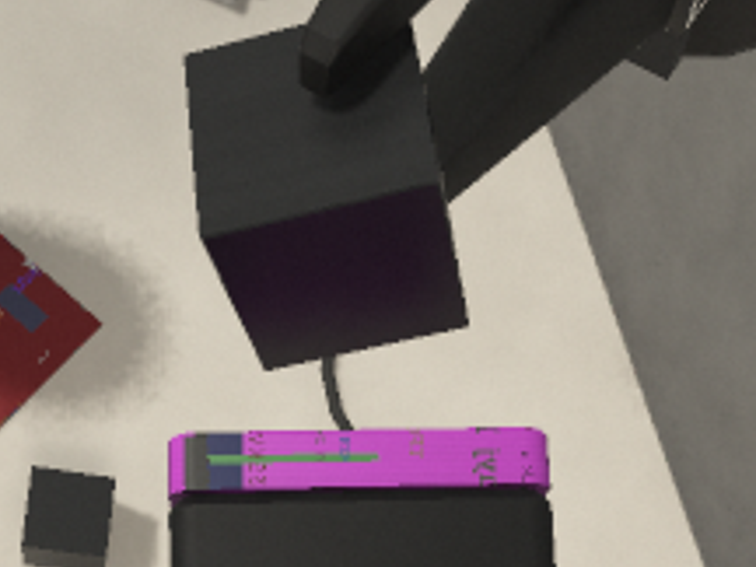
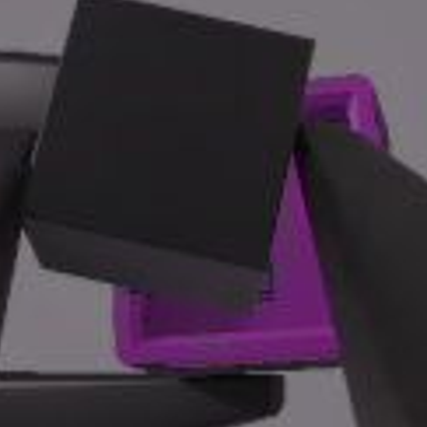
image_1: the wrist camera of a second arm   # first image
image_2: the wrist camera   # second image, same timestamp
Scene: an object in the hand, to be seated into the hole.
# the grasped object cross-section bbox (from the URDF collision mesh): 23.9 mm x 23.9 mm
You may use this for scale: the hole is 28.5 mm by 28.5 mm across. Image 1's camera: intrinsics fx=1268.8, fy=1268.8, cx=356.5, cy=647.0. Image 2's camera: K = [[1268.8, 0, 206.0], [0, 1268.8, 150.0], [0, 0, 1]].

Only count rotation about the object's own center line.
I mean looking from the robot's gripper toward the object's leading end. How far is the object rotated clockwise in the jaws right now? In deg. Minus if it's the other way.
14
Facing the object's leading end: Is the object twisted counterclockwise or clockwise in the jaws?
Counterclockwise
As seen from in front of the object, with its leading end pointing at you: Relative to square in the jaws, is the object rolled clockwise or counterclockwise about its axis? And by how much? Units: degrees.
Counterclockwise, 14°
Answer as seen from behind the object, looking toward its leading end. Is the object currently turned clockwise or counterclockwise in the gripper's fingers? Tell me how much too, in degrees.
Clockwise, 14°
